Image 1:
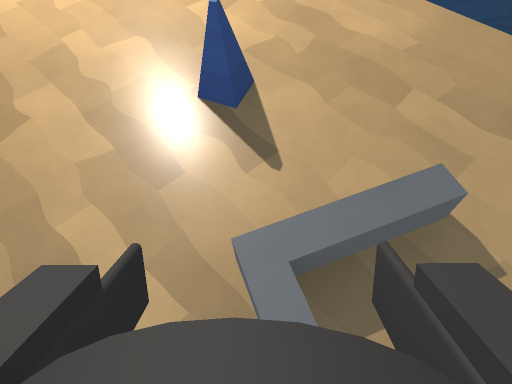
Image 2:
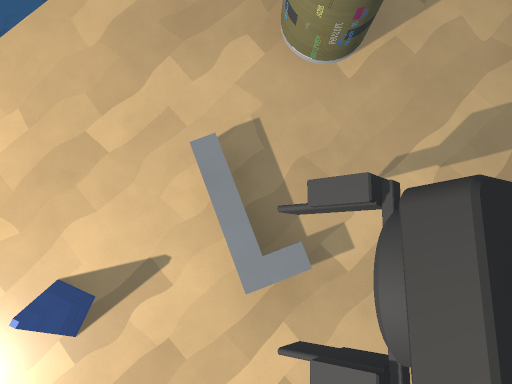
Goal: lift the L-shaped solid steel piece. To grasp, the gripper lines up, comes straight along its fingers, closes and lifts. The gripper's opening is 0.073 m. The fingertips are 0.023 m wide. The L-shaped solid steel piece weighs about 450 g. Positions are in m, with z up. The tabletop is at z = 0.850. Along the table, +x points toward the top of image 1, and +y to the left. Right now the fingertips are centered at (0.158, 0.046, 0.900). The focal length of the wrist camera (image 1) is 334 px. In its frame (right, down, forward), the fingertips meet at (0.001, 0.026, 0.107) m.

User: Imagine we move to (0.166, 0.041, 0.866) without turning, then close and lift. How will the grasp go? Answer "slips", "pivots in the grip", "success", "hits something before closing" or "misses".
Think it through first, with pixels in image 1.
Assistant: Open fingertips: (185, 282) and (360, 282)
Their height above the table: 0.016 m
Way in: clear.
The fingers overlap it by 0.024 m from their tips.
Width at the pads: 0.027 m
Once gripped, the pads press on it head-on.
Weight: about 450 g
Center of mass: (335, 241)
The pads can hold that.
Answer: success

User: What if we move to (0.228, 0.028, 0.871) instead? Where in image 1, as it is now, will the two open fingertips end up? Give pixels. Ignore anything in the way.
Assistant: (222, 160) and (367, 157)

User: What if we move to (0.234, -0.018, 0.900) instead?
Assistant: (319, 104) and (488, 100)
